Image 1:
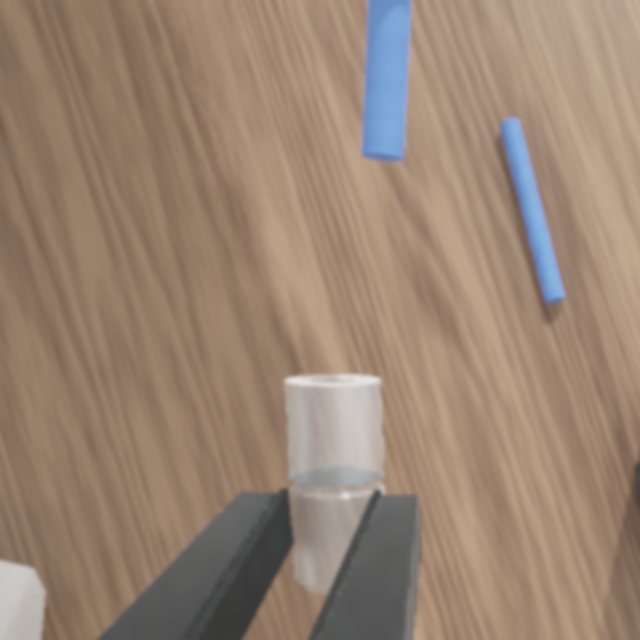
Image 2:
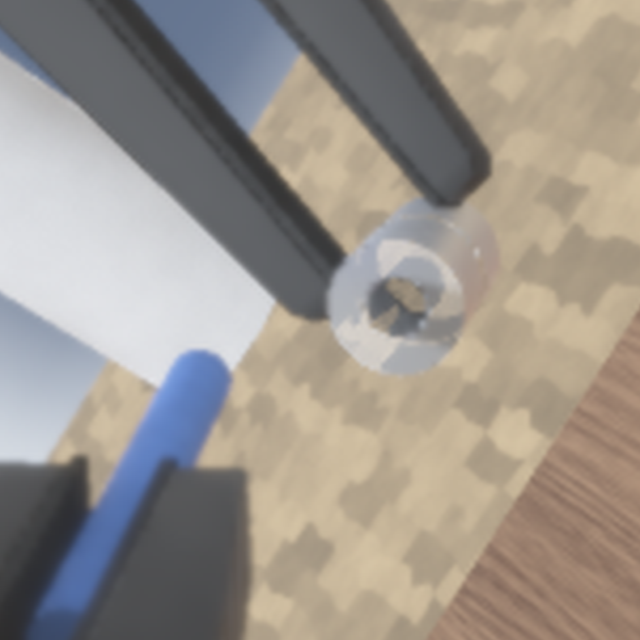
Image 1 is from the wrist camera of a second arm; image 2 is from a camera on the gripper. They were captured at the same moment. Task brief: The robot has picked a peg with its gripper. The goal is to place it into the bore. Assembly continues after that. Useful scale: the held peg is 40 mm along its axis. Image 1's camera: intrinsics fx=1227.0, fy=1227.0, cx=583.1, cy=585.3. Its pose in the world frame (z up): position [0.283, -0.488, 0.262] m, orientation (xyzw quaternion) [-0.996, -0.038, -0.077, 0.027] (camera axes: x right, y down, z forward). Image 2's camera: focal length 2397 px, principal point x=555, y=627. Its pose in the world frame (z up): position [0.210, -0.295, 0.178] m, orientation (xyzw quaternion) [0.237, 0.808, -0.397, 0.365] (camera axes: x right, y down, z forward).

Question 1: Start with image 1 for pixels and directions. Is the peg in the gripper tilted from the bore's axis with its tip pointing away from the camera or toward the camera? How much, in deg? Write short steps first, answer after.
Tip at x=382, y=157
10 mm back along its center line: x=387, y=54
If it were straight, that would be at x=379, y=51
The difference has a component of 1.7 px away from the camera
At about 1.39 px/mm, that's 1.7 / 1.39 = 1.2 mm
Its tail end leans asin(1.2 / 10) = 7° that way, so its tip points toward the camera
Answer: 7° toward
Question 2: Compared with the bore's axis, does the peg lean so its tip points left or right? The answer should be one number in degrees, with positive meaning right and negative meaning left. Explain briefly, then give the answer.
Tip at x=382, y=157
10 mm back along its center line: x=387, y=54
If it were straight, that would be at x=379, y=51
The difference has a component of 8.0 px right
At about 10.08 px/mm, that's 8.0 / 10.08 = 0.8 mm
Its tail end leans asin(0.8 / 10) = 5° that way, so its tip points left
Answer: -5
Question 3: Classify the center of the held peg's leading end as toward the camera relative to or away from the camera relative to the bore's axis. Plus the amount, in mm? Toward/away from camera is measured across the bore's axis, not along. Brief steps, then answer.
Image 1: tip at x=382, y=157, bore at x=333, y=380
Image 2: tip at x=200, y=378, bore at x=396, y=308
Let g be the gap along the axis, d the offset away from image 1's camera, and s the offset to the right in image 1
s ≈ 6.0 mm
In image 1 it looks 22.4 mm out along the axis: 0.99 g + 0.11 d = 22.4
In image 2 it looks -7.1 mm across the axis (right is positive): 1.0 d + 0.05 s = -7.1
Solving: g = 23.4 mm, d = -7.4 mm
Answer: 7.4 mm toward
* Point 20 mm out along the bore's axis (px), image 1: x=325, y=193
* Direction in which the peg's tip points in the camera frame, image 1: [-0.07, 0.99, 0.14]
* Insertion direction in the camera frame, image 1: [-0.02, 0.96, 0.27]
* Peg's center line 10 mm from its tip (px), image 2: x=173, y=433
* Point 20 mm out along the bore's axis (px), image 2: x=349, y=365
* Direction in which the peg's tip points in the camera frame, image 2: [0.05, -0.45, 0.89]
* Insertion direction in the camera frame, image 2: [0.10, -0.32, 0.94]
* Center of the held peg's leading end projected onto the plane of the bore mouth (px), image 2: x=273, y=310
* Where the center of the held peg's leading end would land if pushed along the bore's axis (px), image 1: x=388, y=387
